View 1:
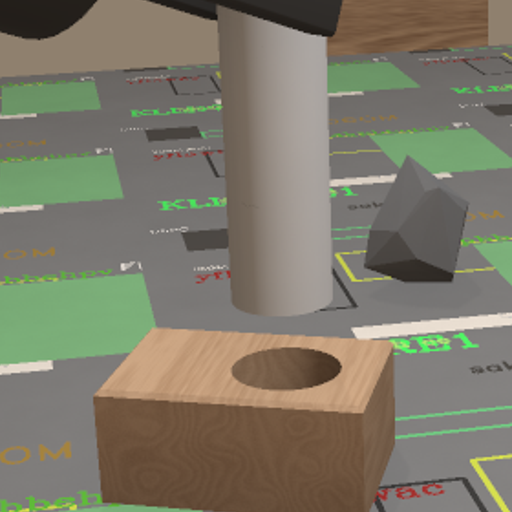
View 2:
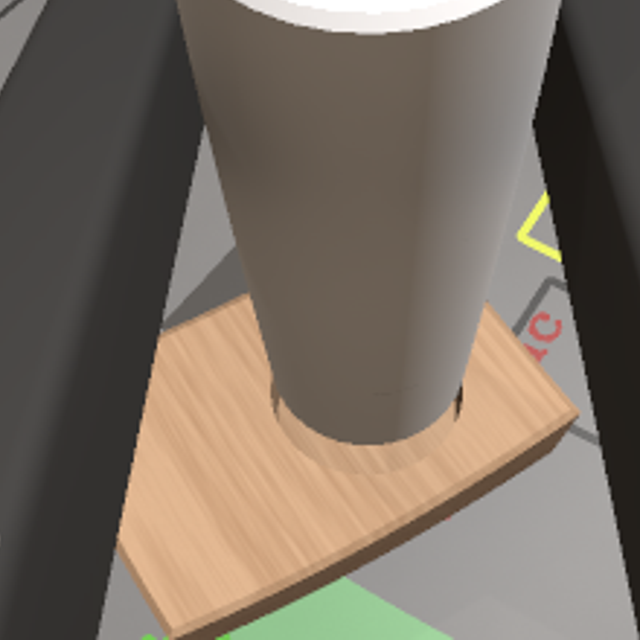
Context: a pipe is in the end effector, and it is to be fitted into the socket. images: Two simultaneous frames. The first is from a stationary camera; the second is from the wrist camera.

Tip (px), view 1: (282, 298)
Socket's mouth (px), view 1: (286, 368)
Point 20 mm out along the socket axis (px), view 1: (284, 310)
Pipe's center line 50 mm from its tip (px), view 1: (276, 146)
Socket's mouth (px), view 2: (366, 388)
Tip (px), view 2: (368, 358)
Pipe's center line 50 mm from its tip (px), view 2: (368, 251)
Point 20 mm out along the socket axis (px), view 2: (366, 360)
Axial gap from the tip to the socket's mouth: 25 mm
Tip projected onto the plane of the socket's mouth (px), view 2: (368, 393)
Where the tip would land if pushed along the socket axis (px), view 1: (284, 369)
